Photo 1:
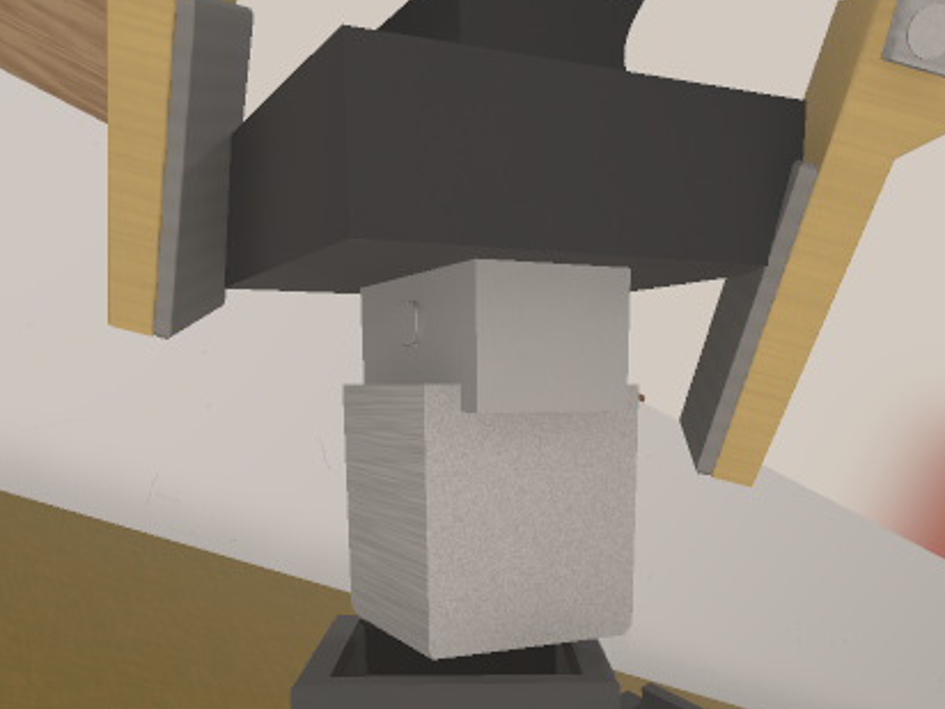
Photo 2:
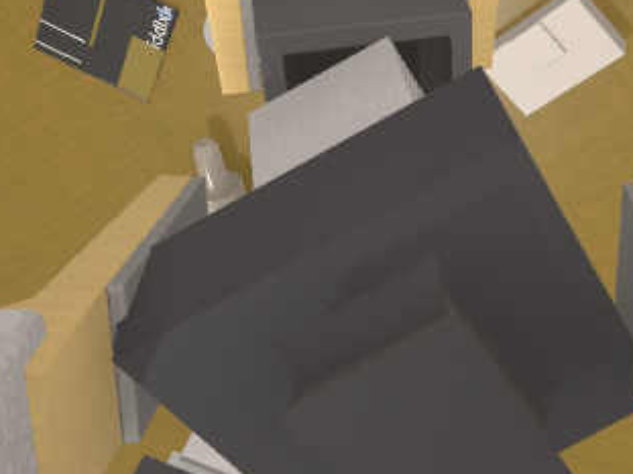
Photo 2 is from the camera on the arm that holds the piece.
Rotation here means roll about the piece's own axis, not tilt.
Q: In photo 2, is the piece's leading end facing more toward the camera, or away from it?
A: away
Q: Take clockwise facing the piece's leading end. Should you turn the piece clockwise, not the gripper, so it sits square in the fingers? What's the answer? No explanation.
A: no
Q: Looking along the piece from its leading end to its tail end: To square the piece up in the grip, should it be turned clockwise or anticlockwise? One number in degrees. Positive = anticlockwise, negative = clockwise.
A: 27
